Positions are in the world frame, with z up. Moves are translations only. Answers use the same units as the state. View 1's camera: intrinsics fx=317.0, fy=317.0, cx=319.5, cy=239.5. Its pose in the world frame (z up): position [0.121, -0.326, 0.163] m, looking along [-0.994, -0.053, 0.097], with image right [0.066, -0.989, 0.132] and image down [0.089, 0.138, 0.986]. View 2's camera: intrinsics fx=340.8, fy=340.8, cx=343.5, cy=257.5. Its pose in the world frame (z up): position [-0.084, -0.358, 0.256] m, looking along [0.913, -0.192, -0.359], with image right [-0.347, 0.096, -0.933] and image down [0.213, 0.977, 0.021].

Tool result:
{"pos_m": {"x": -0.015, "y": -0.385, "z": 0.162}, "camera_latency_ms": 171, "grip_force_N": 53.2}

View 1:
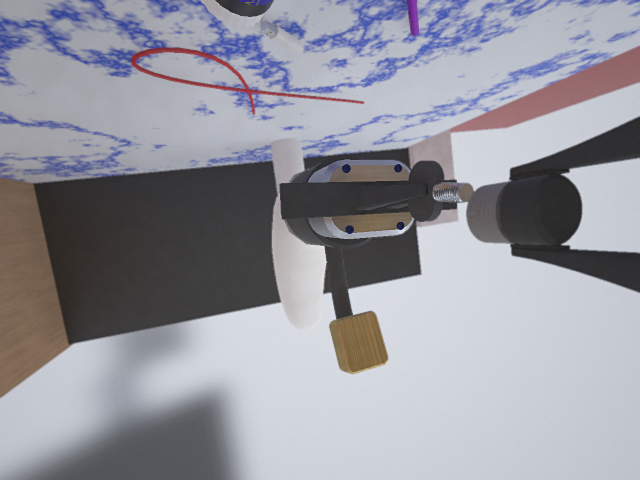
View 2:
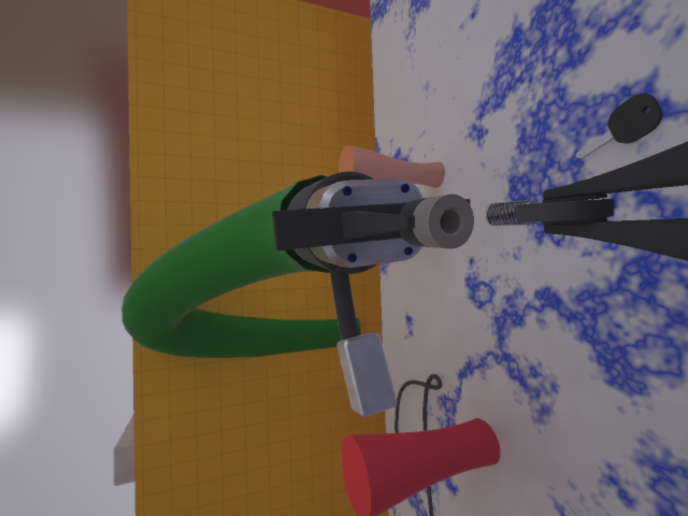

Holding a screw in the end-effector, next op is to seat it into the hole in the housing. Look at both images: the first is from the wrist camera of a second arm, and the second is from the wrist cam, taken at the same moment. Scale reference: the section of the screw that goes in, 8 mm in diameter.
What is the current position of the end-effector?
{"x": -0.015, "y": -0.385, "z": 0.162}
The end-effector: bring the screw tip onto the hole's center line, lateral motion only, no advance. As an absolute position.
{"x": -0.014, "y": -0.383, "z": 0.170}
